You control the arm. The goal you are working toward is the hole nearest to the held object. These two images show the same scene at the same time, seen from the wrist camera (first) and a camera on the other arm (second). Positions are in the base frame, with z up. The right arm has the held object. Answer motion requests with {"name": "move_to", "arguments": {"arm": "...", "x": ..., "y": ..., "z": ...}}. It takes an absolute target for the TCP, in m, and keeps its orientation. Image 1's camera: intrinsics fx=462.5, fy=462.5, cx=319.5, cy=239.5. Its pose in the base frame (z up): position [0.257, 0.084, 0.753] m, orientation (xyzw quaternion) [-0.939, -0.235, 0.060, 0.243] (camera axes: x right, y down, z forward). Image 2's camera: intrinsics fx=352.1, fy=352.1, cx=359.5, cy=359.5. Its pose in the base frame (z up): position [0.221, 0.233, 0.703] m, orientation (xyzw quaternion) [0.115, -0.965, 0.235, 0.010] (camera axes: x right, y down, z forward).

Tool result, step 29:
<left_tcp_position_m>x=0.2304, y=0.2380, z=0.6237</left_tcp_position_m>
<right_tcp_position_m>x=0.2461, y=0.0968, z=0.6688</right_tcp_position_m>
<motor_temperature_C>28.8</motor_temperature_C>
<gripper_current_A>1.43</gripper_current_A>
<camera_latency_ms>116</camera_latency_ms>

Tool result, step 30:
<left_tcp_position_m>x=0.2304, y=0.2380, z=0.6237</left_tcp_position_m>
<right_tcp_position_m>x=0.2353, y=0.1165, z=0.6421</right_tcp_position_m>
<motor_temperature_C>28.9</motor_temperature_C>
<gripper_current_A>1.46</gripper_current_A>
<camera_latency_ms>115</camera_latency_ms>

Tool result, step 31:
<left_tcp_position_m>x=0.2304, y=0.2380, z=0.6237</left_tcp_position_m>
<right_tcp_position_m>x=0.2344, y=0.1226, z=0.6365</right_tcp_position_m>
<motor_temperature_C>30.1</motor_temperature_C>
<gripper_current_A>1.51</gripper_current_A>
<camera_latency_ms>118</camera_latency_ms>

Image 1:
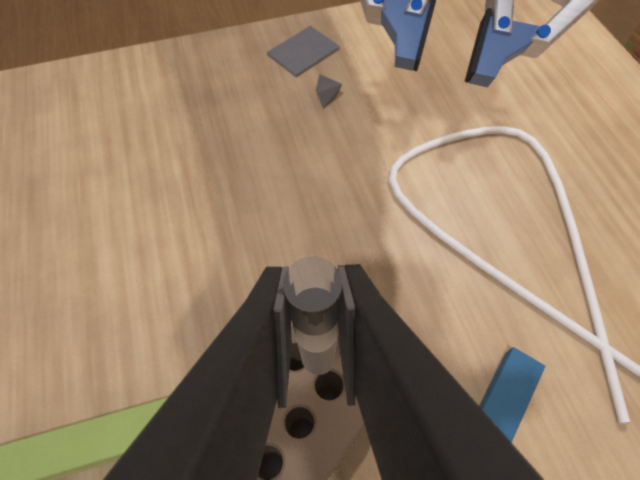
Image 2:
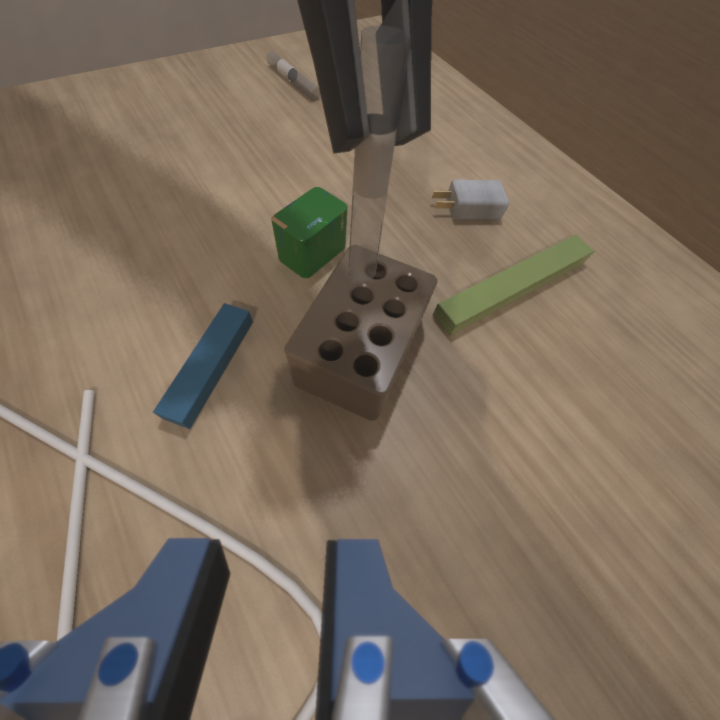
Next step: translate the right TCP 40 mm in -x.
{"name": "move_to", "arguments": {"arm": "right", "x": 0.1944, "y": 0.1226, "z": 0.6365}}
